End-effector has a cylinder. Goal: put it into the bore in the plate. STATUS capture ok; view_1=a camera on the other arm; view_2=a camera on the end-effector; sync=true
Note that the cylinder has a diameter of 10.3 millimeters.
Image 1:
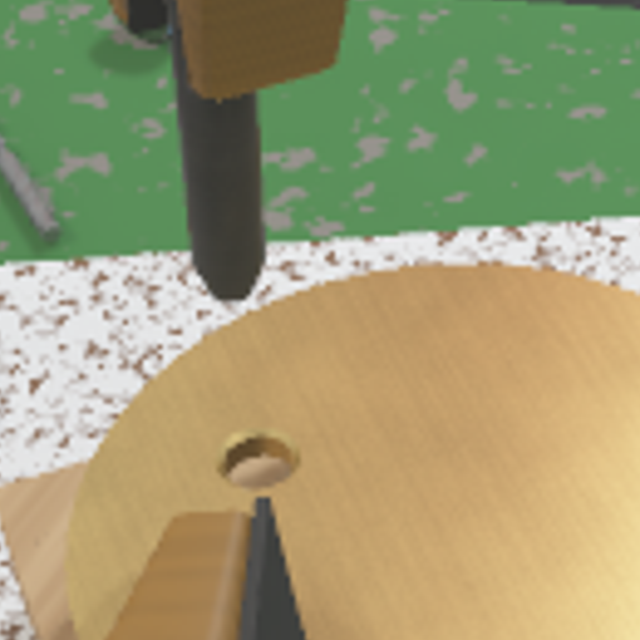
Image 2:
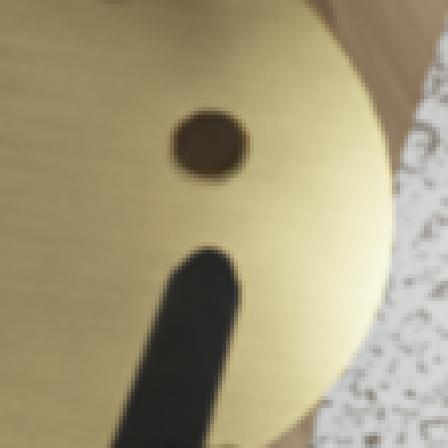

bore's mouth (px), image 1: (257, 458)
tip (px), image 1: (230, 284)
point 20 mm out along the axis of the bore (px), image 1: (242, 364)
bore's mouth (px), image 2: (208, 148)
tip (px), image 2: (210, 268)
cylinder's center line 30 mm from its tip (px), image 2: (170, 404)
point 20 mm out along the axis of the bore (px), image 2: (209, 211)
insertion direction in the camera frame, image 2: [0.08, -0.67, 0.74]
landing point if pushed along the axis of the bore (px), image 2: (209, 149)
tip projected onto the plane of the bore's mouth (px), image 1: (258, 457)
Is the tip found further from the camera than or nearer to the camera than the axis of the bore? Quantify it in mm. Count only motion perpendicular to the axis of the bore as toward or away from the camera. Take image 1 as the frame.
0 mm
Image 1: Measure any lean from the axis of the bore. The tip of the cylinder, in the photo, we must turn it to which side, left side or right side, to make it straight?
right
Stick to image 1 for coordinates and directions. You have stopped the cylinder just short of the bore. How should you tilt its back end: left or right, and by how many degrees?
Left, 3°
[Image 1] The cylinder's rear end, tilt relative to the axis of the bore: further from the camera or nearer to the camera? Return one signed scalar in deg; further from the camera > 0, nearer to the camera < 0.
-8
